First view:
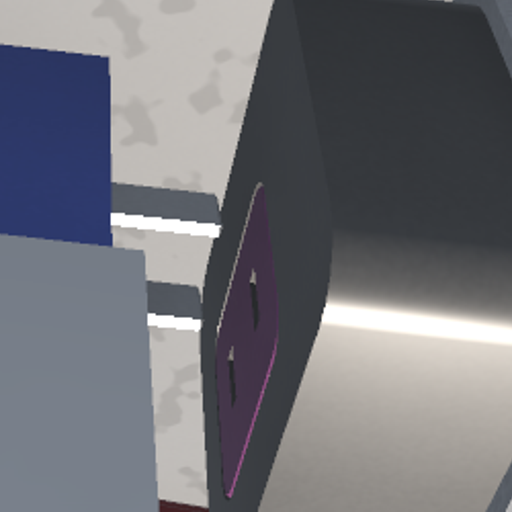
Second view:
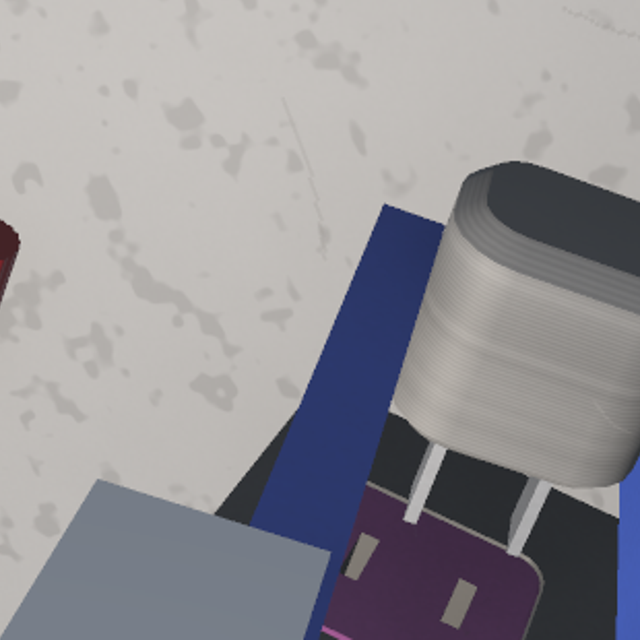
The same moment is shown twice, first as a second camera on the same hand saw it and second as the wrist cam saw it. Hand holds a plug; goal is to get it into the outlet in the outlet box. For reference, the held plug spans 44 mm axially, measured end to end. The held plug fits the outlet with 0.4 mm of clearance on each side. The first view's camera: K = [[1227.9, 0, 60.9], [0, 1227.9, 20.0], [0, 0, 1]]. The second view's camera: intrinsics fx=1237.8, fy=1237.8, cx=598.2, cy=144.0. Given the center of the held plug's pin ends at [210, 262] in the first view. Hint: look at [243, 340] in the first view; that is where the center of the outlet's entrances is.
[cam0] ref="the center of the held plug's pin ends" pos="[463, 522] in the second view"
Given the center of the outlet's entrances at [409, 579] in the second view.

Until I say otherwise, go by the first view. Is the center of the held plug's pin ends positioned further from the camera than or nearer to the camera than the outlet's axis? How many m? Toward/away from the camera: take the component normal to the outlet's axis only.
0.004 m further
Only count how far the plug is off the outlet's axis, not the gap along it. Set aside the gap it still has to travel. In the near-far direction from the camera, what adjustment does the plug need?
Move it nearer the camera.
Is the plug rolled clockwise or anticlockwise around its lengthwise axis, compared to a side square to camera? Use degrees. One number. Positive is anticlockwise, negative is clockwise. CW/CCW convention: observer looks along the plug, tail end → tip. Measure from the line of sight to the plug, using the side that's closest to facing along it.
-34.4
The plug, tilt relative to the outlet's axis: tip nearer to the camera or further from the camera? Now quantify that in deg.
0.0 deg
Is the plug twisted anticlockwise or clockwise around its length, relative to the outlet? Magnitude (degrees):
10.6 deg anticlockwise
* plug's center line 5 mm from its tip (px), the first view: [166, 257]
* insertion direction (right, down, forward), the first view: [0.99, 0.12, 0.02]
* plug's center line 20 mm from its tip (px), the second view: [520, 393]
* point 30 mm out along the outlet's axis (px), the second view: [495, 376]
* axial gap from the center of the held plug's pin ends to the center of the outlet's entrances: 0.004 m
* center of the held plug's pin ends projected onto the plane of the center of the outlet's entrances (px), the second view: [453, 544]
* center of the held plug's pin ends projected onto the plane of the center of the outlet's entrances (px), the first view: [242, 266]
